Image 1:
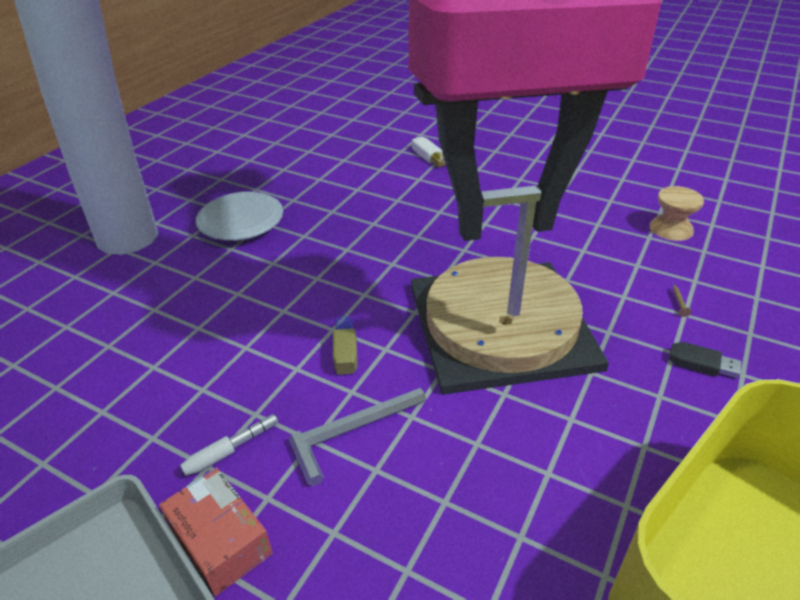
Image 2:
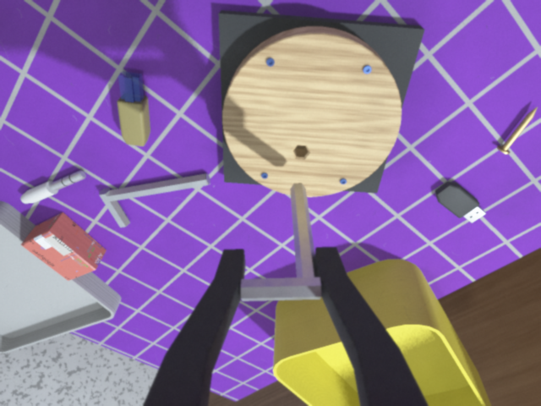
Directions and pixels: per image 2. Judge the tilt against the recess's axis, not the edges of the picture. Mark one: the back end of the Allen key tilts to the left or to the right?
right
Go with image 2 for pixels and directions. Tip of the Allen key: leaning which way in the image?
Left
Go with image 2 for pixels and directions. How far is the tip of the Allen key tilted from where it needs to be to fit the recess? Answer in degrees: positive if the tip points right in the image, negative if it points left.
-3°
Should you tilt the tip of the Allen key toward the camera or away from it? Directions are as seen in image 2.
toward
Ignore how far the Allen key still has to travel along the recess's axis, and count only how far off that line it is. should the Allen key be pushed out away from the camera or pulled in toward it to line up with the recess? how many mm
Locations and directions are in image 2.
pulled in toward the camera, 14.1 mm
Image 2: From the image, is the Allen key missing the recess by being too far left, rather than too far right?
Yes
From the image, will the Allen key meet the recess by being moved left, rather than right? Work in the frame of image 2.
No
